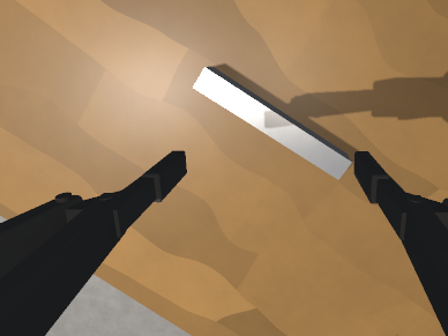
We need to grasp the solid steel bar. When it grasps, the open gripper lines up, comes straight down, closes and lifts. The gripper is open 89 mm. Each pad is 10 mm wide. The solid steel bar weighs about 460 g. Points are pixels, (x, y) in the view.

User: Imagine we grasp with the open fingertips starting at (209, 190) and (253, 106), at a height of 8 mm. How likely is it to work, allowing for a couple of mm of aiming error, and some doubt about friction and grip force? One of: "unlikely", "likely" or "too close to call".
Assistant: unlikely
